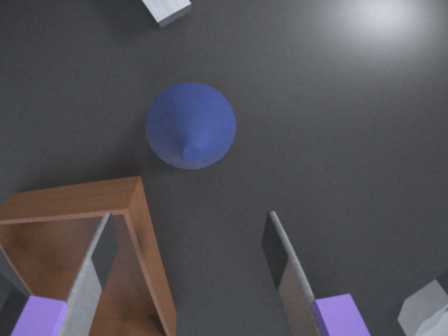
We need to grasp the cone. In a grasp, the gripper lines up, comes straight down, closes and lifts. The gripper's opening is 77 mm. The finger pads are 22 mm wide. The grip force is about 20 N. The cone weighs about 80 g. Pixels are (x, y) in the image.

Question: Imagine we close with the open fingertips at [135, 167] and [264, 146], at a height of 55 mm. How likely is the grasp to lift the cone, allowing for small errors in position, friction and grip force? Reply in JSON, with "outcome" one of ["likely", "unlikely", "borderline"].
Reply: {"outcome": "borderline"}
